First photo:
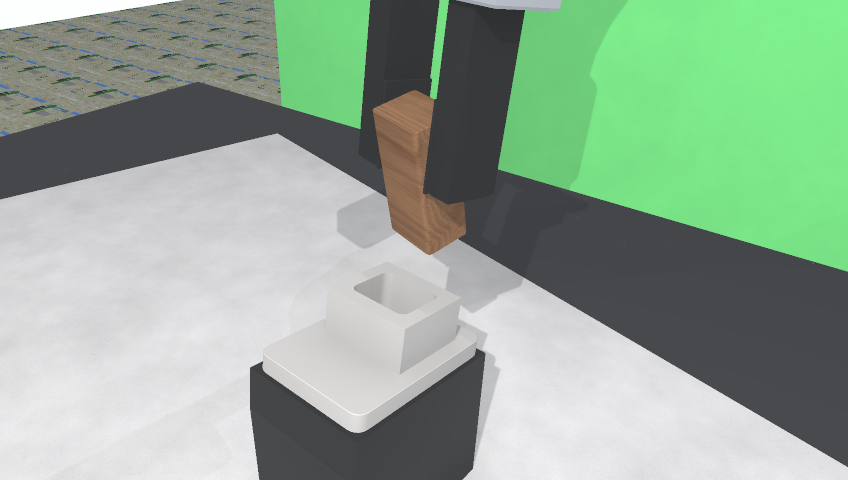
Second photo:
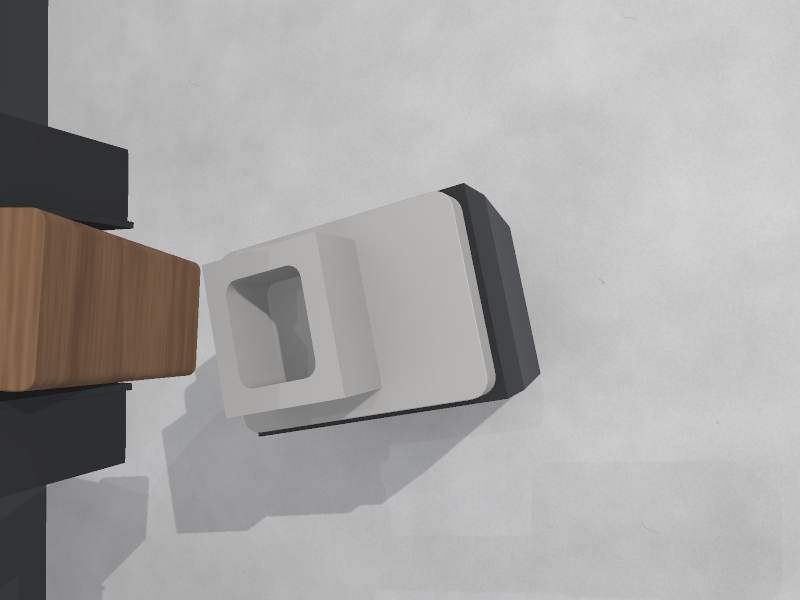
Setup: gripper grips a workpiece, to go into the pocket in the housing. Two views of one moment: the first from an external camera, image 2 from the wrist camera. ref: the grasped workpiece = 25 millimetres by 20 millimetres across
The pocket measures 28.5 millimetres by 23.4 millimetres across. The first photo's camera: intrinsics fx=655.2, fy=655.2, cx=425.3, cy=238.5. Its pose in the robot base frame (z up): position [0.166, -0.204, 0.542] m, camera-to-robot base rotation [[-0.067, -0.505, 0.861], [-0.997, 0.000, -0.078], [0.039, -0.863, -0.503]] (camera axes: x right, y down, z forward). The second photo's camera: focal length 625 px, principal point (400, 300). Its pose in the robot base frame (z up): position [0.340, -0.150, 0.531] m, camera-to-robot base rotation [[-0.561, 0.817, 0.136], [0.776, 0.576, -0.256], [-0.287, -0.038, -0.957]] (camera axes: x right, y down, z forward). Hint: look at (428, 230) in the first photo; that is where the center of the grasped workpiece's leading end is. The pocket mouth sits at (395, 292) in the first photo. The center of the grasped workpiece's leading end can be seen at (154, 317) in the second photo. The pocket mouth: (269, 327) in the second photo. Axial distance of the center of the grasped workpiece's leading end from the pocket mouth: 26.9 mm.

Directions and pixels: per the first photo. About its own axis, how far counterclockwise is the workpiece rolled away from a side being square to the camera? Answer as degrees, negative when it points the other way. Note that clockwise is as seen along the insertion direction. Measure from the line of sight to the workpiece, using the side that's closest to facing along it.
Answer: 35
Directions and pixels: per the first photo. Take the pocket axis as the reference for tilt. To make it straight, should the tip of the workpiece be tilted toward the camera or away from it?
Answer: The tip should be tilted 16° toward the camera.
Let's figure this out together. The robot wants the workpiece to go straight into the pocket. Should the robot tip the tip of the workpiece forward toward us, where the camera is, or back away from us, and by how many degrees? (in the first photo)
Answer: Forward toward us, 16 degrees.
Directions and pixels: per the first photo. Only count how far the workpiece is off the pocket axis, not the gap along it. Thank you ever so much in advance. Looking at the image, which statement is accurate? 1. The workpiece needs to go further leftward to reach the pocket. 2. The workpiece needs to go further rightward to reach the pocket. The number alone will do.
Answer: 1
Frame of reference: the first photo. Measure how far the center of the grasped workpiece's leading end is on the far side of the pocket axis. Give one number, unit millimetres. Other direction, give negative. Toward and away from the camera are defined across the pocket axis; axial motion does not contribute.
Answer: 5.4
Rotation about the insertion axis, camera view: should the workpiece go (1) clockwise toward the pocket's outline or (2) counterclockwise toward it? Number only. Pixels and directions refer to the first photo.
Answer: 2
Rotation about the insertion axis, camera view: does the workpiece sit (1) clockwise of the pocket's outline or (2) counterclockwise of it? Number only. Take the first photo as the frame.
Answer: 1
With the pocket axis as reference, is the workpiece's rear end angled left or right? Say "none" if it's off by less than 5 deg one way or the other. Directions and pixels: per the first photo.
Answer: Left
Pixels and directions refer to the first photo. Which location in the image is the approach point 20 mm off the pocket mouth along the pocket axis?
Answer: (400, 248)
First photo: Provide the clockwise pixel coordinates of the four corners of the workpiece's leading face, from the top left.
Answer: (390, 227), (428, 205), (468, 232), (429, 256)
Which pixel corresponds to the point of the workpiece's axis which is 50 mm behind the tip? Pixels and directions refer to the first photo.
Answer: (415, 119)
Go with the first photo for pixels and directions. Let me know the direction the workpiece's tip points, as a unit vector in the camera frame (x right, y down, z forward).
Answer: [0.10, 0.77, 0.64]
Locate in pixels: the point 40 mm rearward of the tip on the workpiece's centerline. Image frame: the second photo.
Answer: (34, 304)
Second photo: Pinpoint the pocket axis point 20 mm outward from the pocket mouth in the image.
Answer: (216, 330)
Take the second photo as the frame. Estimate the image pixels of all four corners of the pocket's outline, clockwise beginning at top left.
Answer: (223, 283), (298, 262), (318, 376), (241, 390)
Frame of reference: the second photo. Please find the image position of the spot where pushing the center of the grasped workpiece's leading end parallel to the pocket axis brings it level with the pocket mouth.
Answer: (233, 316)
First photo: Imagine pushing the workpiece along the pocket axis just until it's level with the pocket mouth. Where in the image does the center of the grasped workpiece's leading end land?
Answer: (421, 288)
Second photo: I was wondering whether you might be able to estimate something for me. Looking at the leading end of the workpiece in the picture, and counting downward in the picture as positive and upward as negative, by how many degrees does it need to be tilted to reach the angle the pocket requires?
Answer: -3°
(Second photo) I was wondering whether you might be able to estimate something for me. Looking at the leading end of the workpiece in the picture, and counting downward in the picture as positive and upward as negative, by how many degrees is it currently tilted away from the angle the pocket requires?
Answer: +3°
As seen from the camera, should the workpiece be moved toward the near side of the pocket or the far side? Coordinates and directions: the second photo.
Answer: near
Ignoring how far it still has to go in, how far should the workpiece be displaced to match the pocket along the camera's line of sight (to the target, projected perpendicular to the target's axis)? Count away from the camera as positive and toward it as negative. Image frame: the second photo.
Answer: -11.2 mm
